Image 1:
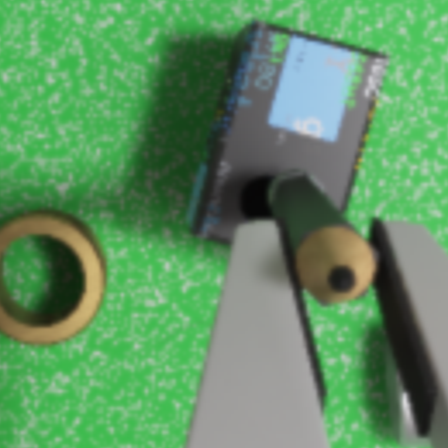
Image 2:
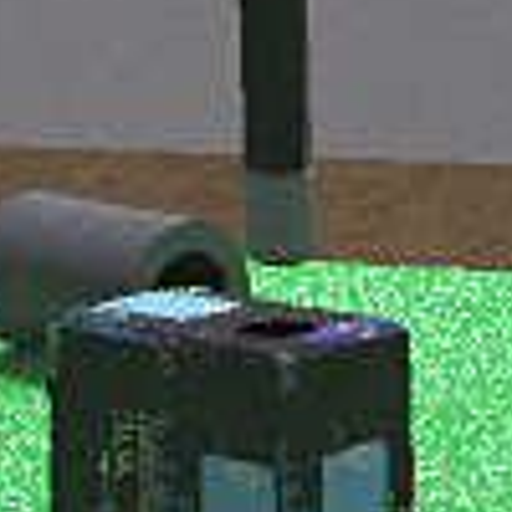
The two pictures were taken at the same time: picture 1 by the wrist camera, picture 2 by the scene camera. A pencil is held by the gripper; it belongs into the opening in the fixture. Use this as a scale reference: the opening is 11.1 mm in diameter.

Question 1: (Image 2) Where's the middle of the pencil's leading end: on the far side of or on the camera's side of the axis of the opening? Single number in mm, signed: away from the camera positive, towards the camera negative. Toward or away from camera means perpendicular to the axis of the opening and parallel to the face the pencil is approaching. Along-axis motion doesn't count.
5

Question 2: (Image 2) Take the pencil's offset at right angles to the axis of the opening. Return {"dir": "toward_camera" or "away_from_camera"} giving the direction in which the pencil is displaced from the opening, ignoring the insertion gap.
{"dir": "away_from_camera"}

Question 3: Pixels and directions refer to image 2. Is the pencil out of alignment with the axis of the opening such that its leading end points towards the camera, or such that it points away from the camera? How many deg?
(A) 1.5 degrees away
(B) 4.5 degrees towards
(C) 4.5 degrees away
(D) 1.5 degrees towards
C

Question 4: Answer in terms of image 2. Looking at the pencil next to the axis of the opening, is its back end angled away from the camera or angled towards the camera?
Towards
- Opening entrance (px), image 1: (266, 202)
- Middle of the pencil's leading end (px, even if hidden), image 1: (295, 195)
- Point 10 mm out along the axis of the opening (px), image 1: (271, 204)
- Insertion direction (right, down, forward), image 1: [0.10, 0.02, 0.99]
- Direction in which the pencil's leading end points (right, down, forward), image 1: [0.18, -0.01, 0.98]
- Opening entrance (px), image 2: (279, 328)
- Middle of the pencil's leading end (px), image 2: (281, 258)
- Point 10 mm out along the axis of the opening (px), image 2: (277, 257)
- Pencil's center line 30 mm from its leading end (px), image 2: (274, 52)
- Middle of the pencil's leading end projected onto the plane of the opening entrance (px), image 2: (283, 321)
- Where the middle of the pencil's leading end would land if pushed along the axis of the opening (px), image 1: (290, 193)

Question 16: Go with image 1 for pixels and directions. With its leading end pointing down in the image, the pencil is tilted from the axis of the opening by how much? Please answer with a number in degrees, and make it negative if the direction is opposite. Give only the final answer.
-1.7

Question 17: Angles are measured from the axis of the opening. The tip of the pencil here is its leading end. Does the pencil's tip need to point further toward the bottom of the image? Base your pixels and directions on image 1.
Yes
